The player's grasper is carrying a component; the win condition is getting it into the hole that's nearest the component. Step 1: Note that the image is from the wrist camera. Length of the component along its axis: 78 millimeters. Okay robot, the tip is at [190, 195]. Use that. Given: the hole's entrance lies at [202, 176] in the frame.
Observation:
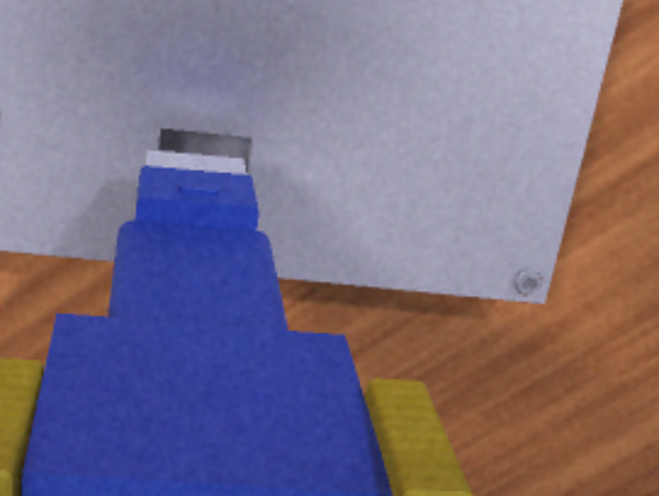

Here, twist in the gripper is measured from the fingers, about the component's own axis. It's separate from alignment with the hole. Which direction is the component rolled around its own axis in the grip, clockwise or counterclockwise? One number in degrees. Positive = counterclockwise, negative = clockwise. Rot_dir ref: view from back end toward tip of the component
-3
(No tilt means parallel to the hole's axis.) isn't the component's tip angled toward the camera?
yes
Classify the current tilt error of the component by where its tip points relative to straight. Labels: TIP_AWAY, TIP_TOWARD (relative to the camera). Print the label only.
TIP_TOWARD
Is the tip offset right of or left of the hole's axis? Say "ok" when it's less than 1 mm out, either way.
Left
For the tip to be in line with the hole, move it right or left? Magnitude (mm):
Right, 2.3 mm
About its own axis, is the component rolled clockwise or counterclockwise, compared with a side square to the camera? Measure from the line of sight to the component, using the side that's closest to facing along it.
Clockwise
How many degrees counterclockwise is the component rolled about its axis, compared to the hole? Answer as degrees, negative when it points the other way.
0
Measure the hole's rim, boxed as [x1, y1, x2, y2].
[151, 128, 253, 223]
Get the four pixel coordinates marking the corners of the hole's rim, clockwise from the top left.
[160, 128], [253, 138], [241, 223], [151, 214]
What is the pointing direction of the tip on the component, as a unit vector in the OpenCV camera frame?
[-0.04, -0.38, 0.93]
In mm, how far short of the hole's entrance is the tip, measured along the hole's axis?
12.7 mm
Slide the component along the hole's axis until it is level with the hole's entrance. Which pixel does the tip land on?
[190, 172]
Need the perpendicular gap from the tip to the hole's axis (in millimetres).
2.5 mm
